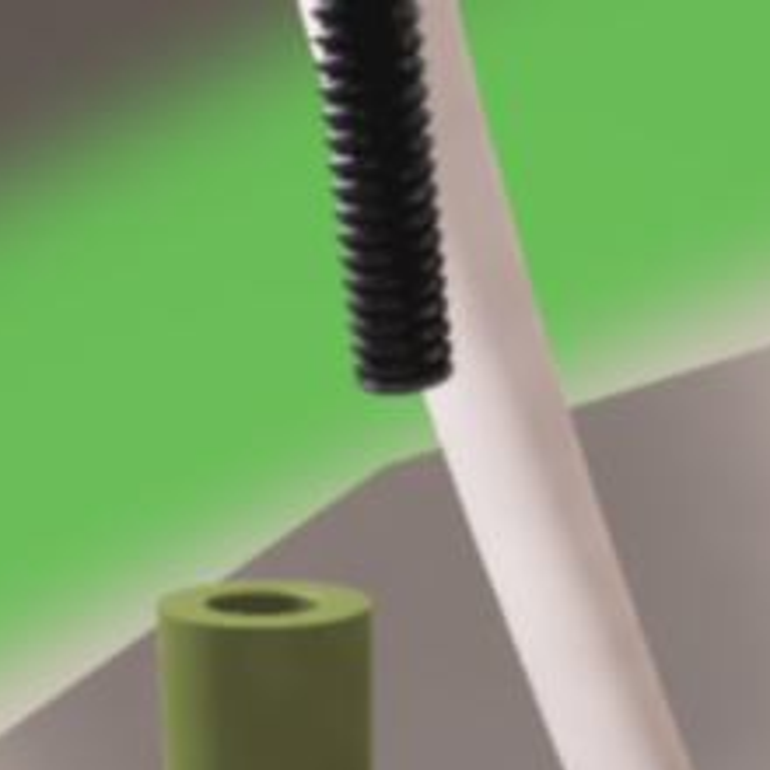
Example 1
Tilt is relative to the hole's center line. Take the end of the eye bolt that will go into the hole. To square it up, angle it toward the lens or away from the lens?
Toward the lens
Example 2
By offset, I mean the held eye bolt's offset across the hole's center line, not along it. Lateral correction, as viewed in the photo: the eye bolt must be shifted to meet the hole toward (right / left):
Left
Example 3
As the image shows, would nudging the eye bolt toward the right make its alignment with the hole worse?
Yes
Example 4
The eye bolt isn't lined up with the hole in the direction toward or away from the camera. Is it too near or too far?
Too near
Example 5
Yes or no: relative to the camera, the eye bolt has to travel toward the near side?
No
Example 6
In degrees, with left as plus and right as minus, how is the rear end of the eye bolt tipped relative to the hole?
+7°
